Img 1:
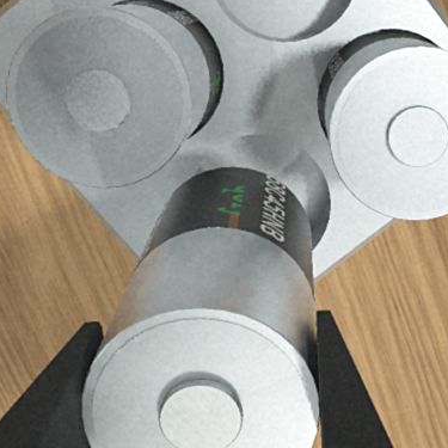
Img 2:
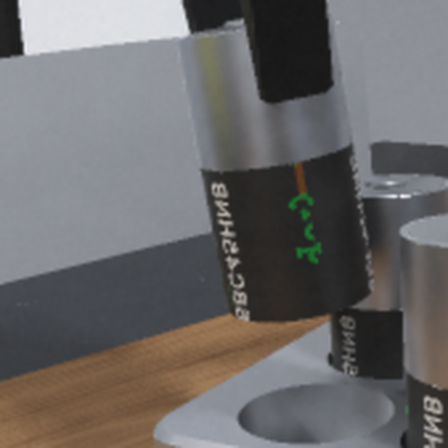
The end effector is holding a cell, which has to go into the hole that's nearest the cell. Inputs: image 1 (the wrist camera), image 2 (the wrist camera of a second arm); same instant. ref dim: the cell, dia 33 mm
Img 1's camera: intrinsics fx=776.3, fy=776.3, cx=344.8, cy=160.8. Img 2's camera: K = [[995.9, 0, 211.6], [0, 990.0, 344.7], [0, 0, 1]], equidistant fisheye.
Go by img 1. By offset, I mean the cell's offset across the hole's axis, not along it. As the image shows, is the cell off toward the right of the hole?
No
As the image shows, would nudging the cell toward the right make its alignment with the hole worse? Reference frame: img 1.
No
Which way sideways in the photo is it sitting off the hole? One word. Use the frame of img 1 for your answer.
left
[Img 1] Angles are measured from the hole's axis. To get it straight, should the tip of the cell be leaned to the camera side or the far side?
Lean it 5° to the far side.
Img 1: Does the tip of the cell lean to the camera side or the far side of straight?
It leans to the camera side, by 5°.
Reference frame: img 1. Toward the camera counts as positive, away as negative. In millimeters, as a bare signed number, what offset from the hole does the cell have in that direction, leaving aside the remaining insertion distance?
-1
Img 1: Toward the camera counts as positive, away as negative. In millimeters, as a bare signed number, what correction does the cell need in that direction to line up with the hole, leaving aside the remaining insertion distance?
1
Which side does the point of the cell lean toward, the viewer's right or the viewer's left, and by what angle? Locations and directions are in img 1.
The viewer's left, 2°
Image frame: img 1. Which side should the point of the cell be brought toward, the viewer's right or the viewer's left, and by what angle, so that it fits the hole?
The viewer's right, 2°
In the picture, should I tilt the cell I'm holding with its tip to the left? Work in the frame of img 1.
No
